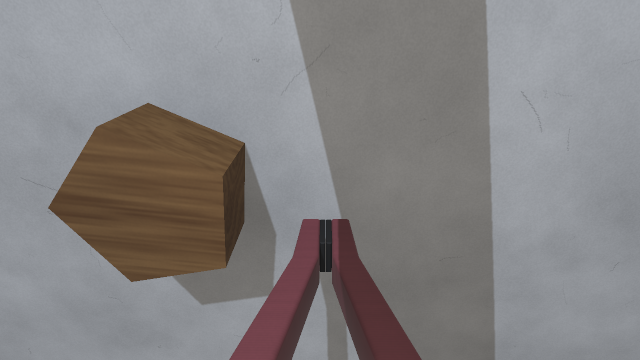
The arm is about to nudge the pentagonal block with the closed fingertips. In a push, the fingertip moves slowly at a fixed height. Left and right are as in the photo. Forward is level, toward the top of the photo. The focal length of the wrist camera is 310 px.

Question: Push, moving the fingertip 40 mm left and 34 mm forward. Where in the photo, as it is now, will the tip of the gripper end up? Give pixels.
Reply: (217, 155)

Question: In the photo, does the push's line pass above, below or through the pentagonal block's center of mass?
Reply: Above it

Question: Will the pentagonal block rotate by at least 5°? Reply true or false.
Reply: true
